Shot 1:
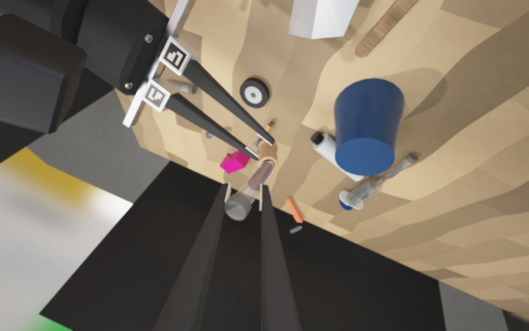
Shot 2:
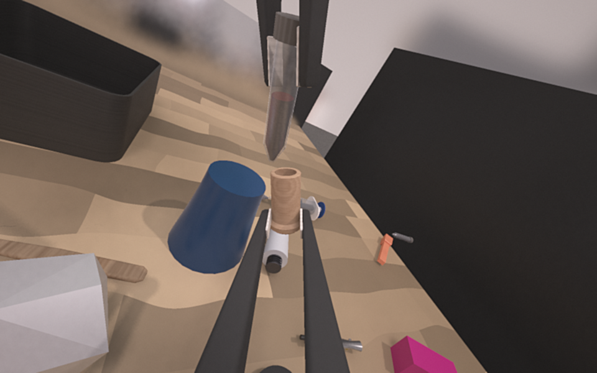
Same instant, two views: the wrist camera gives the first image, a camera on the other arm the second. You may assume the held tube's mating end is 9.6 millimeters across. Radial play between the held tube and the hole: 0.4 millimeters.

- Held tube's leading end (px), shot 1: (271, 162)
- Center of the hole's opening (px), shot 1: (268, 165)
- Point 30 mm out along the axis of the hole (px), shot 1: (269, 191)
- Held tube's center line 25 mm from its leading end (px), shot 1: (257, 180)
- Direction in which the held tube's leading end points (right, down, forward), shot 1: [0.36, -0.46, 0.81]
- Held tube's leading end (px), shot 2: (271, 160)
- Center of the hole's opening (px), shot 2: (285, 172)
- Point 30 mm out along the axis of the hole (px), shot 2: (285, 104)
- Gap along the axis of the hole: 6.1 mm
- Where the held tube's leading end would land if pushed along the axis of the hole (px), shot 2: (272, 173)
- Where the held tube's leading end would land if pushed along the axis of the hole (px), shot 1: (271, 157)
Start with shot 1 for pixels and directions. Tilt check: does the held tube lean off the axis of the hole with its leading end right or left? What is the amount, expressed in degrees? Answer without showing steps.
21° right
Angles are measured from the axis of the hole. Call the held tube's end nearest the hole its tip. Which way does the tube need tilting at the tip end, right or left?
Left
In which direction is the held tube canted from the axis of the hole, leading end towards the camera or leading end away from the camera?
Away
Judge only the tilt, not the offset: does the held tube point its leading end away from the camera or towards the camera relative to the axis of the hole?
Away
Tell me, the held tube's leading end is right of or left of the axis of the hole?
Right
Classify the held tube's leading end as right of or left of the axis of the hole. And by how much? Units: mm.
2.3 mm right
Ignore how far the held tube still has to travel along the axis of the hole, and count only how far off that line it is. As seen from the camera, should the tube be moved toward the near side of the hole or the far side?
far
